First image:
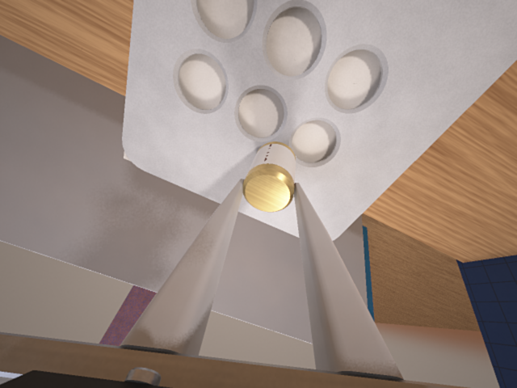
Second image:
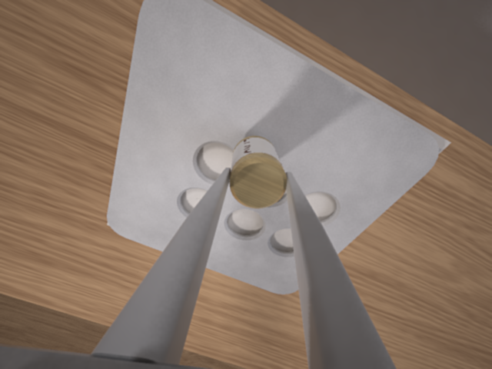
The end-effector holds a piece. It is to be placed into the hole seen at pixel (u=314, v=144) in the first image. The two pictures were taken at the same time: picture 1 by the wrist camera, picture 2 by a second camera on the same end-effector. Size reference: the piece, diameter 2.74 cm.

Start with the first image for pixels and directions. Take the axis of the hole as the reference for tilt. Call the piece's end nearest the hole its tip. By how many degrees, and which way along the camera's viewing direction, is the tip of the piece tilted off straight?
2° toward the camera
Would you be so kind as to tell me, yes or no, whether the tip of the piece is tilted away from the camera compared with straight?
No
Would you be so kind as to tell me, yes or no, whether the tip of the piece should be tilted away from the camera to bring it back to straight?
Yes
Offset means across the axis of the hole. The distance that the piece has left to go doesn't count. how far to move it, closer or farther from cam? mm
closer, 1 mm
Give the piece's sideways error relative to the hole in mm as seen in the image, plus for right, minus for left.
-27 mm
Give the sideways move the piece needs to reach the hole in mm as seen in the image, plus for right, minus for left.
+27 mm
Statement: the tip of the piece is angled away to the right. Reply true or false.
true
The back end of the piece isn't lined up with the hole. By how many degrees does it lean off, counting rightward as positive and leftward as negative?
-7°
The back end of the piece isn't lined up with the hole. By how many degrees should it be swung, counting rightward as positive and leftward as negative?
+7°
